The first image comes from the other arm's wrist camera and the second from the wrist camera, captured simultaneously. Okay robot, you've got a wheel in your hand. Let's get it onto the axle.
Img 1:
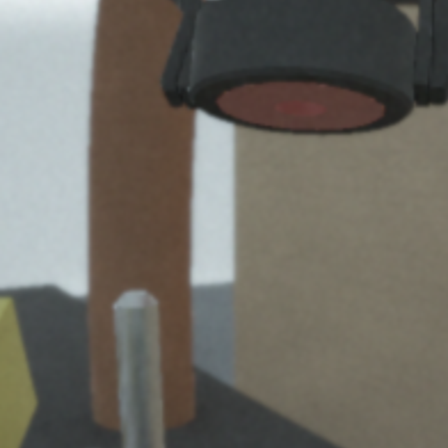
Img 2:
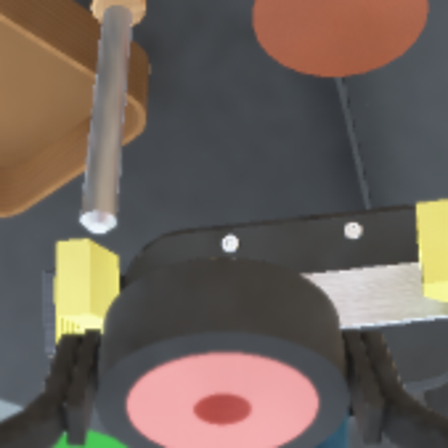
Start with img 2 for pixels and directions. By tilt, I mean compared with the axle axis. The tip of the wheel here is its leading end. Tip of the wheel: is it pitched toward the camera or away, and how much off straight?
Away, 12.5°

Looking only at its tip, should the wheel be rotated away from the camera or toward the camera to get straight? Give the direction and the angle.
Toward the camera, 12.5°

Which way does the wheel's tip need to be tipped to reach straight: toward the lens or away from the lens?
Toward the lens, by 12.5°.

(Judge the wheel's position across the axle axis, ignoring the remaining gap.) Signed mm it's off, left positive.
-20.5 mm

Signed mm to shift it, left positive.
20.5 mm

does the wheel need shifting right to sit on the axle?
no

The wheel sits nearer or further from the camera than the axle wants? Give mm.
Nearer, 15.9 mm.

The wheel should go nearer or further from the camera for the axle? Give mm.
Further, 15.9 mm.
